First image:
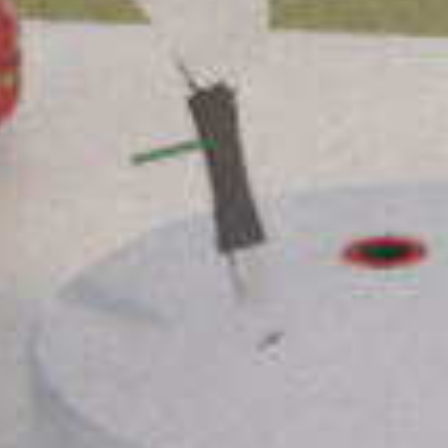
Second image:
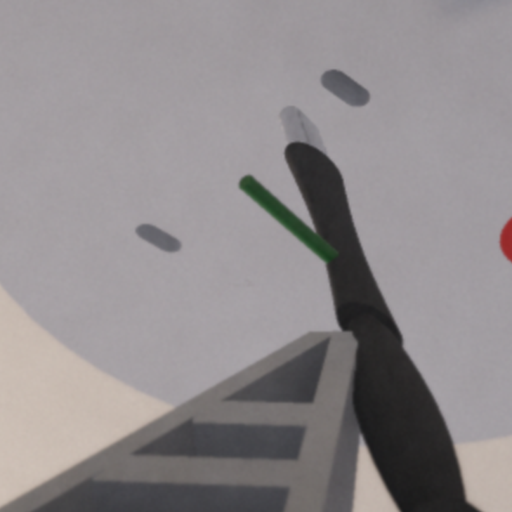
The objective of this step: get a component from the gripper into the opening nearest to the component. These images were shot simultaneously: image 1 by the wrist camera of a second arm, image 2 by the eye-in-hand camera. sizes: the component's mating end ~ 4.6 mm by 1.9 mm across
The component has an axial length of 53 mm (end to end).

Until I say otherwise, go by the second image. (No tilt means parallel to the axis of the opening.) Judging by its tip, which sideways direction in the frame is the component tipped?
Left

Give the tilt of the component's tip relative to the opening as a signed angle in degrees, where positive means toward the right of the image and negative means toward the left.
-16.5°

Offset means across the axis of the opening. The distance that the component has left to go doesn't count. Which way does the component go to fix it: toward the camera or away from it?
Away from the camera, 1 mm.

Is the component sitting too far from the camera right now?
No

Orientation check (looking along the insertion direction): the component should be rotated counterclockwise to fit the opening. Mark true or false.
True

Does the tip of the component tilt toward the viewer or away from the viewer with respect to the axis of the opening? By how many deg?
Away, 7.1 deg

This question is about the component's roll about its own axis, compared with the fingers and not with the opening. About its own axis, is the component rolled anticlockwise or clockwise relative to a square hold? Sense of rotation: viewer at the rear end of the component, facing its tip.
Anticlockwise
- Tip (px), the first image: (254, 303)
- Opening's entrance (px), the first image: (264, 340)
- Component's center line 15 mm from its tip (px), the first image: (226, 170)
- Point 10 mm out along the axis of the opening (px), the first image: (259, 259)
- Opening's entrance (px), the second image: (345, 88)
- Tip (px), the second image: (298, 123)
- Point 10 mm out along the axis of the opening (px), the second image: (338, 166)
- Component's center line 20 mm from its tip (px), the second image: (356, 289)
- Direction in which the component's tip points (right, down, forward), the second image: [-0.29, -0.58, 0.76]
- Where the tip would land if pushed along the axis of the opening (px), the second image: (305, 74)
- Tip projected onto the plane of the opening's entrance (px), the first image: (258, 355)

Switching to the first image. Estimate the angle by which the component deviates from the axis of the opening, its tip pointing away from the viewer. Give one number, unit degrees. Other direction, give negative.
-16.2
